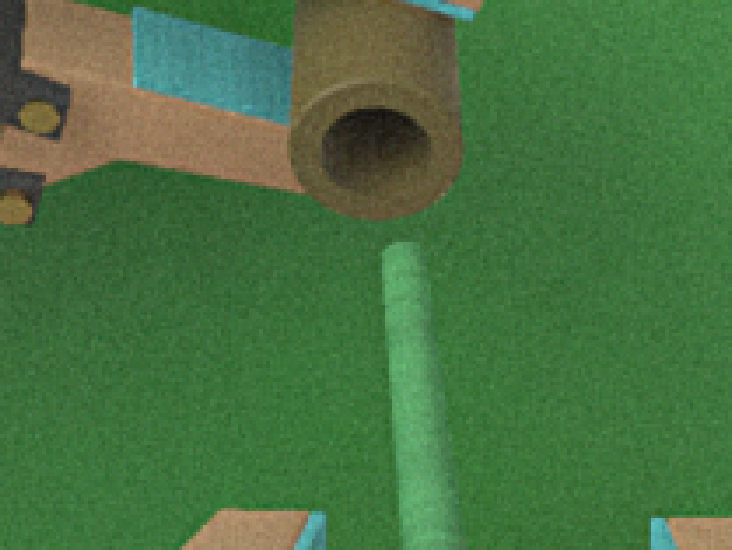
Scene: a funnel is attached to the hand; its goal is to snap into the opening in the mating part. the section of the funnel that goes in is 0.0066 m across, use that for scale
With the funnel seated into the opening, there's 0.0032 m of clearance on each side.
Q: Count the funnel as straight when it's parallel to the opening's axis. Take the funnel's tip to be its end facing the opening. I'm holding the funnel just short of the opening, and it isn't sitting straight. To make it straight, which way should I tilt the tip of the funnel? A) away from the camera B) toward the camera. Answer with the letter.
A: A
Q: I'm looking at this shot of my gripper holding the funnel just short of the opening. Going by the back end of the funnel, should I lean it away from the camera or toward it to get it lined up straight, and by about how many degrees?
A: Toward the camera, 4.4°
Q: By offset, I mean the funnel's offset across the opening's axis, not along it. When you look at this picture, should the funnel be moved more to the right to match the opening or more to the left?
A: left
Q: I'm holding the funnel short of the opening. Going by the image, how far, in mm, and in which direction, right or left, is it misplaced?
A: 2.9 mm, right
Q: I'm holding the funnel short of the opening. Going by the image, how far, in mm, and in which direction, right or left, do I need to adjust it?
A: 2.9 mm, left
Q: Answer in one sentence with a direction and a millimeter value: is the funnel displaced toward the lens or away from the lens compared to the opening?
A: It is displaced 9.9 mm away from the lens.
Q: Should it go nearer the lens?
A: Yes
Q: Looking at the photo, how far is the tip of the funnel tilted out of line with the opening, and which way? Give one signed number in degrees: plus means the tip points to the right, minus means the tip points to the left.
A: -3.2°
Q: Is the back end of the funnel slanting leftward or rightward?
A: It slants rightward.
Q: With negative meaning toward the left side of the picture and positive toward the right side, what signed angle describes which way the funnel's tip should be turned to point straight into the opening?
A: +3.2°
